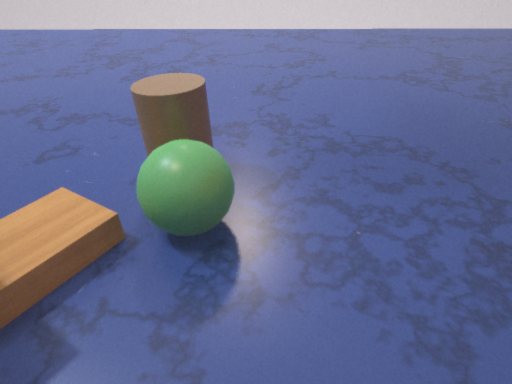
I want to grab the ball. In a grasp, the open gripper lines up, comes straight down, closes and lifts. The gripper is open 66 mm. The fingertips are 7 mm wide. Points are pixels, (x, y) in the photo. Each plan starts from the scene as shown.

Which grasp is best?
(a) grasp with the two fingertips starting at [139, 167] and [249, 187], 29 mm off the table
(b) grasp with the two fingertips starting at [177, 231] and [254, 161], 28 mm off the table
(a)

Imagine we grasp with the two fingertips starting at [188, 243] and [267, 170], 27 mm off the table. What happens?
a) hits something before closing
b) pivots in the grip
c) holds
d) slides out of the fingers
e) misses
e

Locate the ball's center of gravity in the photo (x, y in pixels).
[186, 187]

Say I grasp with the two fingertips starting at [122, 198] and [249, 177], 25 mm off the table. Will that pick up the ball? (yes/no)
yes

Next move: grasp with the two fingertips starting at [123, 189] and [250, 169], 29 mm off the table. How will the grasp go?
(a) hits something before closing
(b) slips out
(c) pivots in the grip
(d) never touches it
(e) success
e
